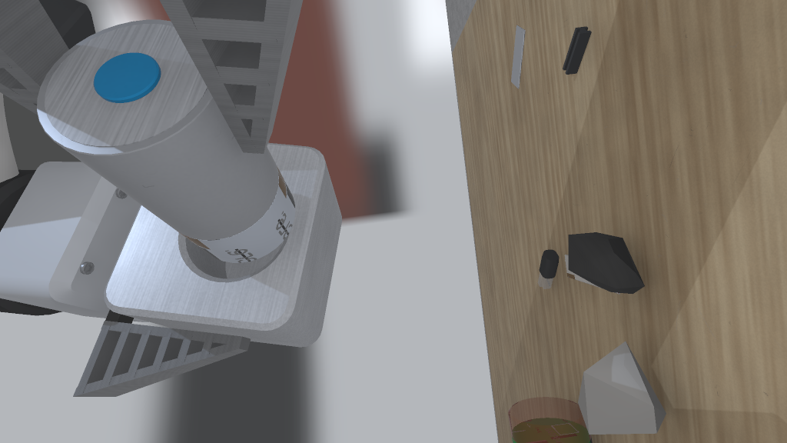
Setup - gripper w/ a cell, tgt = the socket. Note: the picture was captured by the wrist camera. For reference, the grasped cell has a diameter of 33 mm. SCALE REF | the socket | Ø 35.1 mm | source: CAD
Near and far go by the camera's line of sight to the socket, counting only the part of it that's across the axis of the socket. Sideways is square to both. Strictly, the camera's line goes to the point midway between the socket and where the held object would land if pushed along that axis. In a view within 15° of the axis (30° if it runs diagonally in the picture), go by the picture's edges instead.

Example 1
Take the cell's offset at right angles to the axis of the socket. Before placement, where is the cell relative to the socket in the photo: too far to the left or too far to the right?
It's too far to the right.
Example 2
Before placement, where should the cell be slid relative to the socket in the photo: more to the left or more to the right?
It should be slid more to the left.
